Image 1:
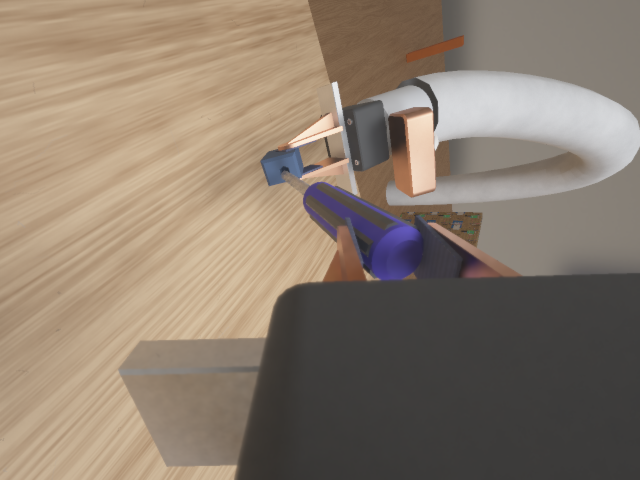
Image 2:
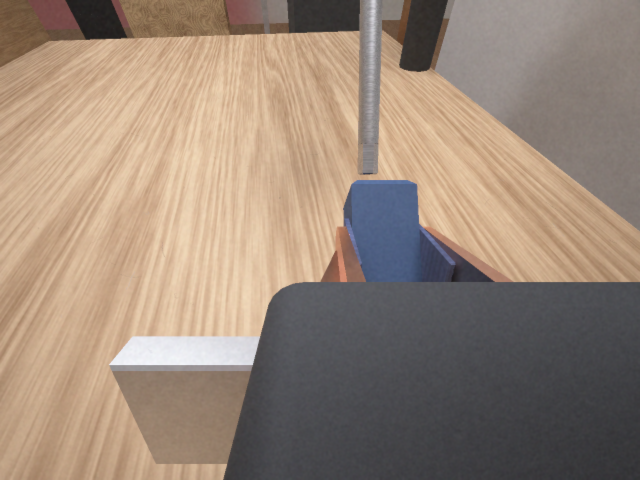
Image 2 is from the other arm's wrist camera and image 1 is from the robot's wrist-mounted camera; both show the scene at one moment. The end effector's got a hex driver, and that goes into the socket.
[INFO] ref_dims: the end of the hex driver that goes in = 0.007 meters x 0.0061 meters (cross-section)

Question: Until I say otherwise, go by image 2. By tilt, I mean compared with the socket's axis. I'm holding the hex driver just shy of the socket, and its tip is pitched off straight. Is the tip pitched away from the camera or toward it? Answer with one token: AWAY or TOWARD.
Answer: AWAY

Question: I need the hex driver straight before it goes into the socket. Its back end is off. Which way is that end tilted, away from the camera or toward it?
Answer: Toward the camera.

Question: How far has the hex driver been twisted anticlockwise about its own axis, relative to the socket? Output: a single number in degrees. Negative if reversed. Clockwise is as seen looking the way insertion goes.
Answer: -8

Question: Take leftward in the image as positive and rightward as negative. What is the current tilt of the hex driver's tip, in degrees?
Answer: 3°

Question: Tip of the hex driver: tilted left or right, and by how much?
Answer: Left by 3°

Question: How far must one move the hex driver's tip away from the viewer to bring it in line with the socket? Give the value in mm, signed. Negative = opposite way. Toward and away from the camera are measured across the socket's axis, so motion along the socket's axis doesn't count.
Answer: 1
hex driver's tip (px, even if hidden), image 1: (285, 175)
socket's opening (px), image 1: (284, 171)
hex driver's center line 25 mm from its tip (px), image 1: (294, 181)
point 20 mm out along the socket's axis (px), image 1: (282, 178)
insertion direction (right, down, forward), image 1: [-0.01, -0.48, 0.88]
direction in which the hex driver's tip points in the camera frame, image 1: [-0.34, -0.39, 0.85]
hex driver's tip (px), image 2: (367, 174)
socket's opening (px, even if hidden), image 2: (372, 189)
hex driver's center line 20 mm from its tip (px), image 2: (368, 113)
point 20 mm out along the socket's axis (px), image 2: (370, 136)
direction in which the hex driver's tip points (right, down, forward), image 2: [0.02, 0.98, 0.21]
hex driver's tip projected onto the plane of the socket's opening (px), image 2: (367, 189)
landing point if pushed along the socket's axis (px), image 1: (285, 173)

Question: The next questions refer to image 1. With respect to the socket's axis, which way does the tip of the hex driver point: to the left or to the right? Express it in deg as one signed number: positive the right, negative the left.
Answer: -19

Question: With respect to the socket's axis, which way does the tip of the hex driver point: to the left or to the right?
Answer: left
